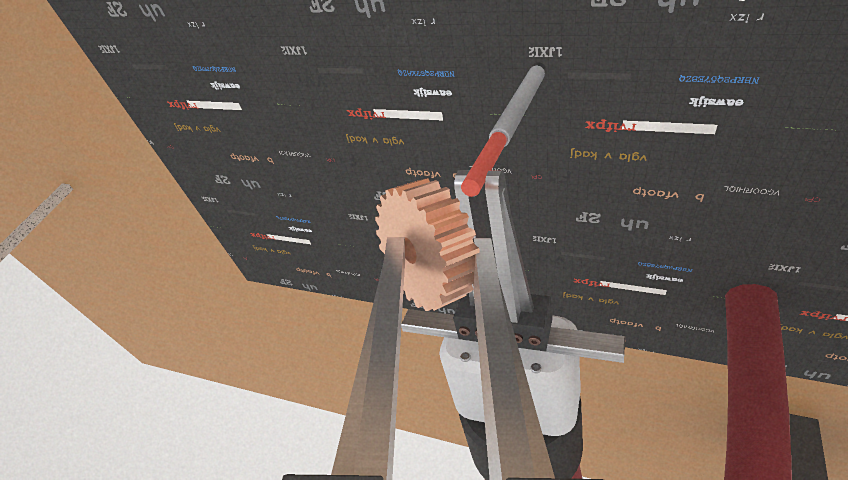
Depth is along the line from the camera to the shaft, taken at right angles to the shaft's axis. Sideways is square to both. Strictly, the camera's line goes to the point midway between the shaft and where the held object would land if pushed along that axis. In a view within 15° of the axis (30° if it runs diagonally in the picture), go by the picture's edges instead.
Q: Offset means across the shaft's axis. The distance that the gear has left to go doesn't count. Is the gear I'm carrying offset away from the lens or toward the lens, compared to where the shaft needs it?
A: It's offset toward the lens.
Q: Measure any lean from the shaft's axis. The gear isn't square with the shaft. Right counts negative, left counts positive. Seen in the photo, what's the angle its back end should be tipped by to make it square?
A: -33°
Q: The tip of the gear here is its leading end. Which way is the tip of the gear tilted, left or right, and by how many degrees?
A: Right, 33 degrees
